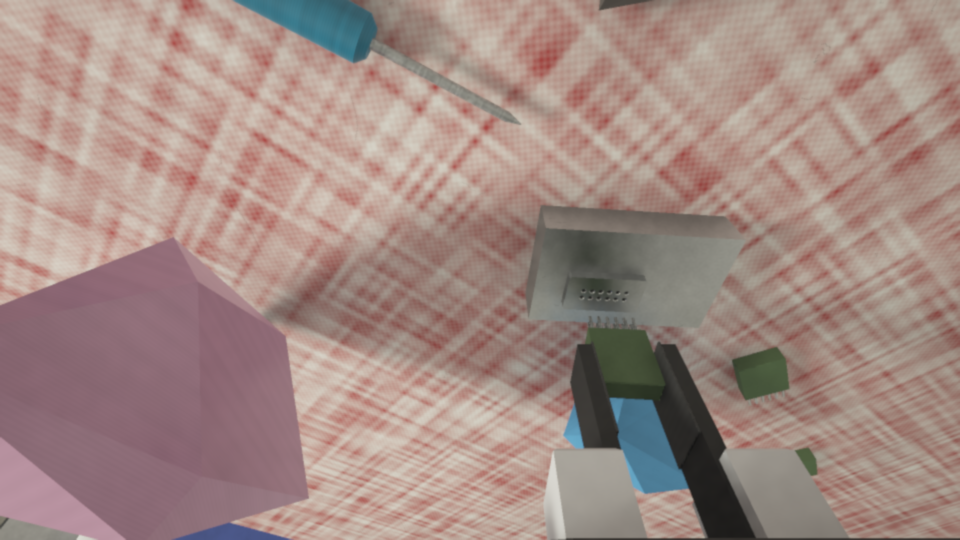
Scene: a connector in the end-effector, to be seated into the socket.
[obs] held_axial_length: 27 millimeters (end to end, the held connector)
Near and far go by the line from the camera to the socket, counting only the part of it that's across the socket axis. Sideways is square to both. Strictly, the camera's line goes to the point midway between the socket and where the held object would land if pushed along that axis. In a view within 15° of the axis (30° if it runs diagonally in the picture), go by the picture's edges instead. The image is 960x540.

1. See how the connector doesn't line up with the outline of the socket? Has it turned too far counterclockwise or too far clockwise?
counterclockwise
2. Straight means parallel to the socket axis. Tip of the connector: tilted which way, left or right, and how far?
2° to the right
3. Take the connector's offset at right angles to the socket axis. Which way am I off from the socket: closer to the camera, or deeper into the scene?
Deeper into the scene.
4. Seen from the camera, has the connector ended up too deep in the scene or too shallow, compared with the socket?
Too deep
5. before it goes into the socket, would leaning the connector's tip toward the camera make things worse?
no
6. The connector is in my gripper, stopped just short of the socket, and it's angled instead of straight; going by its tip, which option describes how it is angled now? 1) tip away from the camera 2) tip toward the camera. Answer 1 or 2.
1
